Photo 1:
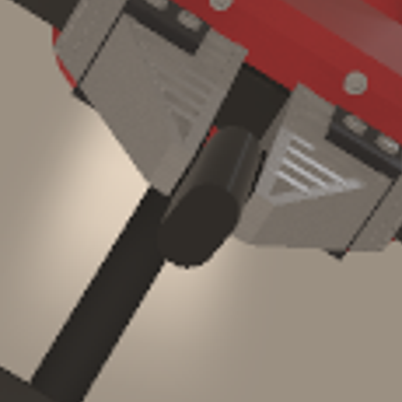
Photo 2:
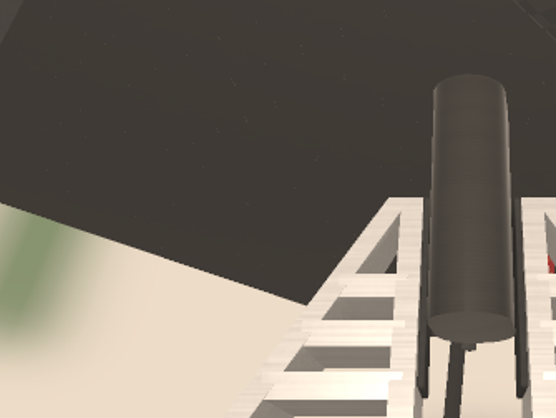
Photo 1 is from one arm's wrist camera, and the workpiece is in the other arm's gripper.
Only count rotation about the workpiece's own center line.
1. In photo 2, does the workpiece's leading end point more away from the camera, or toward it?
Away

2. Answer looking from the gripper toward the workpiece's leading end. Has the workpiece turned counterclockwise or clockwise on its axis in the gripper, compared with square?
Counterclockwise

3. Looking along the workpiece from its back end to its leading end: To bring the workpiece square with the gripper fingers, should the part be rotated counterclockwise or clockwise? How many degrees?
Clockwise, 6°
